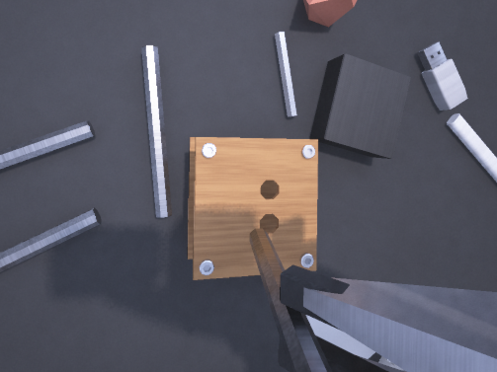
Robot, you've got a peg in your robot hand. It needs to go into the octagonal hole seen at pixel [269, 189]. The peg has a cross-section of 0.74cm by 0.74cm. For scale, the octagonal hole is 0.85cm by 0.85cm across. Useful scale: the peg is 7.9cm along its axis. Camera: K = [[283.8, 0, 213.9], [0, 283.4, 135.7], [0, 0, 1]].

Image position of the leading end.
(258, 236)

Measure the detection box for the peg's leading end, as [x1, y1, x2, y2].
[249, 228, 267, 245]

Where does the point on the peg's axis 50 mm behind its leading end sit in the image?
(299, 340)

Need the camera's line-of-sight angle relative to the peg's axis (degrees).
29 degrees

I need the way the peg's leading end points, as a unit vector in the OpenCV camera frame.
[-0.04, -0.13, 0.99]

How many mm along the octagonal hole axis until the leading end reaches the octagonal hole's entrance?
6 mm

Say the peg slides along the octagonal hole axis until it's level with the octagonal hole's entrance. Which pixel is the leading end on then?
(253, 231)

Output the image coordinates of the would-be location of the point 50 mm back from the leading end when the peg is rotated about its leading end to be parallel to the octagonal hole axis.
(332, 308)

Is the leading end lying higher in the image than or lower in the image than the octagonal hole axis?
Lower

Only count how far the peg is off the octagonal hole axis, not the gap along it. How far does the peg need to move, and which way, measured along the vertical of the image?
18 mm toward the top

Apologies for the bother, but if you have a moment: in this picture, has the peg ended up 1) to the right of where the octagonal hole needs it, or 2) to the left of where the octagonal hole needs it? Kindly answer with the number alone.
2

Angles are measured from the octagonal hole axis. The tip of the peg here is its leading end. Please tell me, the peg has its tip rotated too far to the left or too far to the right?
Too far to the right.

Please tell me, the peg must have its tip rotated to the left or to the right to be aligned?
To the left.

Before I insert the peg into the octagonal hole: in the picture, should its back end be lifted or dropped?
Lifted

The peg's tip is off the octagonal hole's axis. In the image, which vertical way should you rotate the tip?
Down
